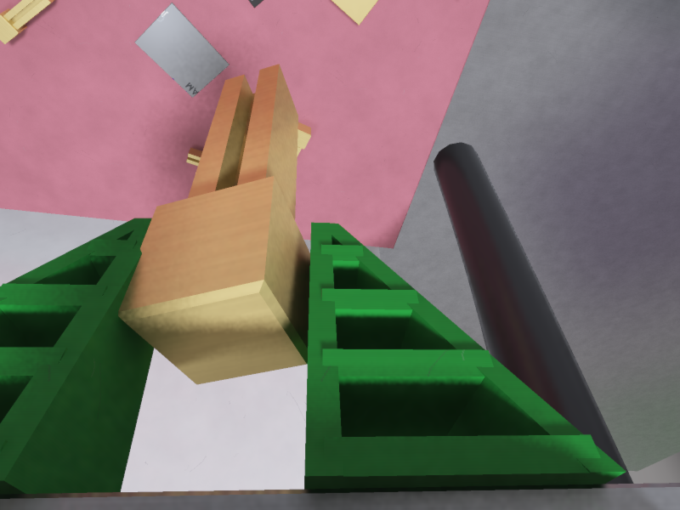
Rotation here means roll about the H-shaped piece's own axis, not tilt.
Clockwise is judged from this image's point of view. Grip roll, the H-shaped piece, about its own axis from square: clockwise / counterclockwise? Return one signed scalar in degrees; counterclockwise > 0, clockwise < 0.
19
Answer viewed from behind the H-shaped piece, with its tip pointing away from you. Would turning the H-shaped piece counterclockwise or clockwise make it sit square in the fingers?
clockwise
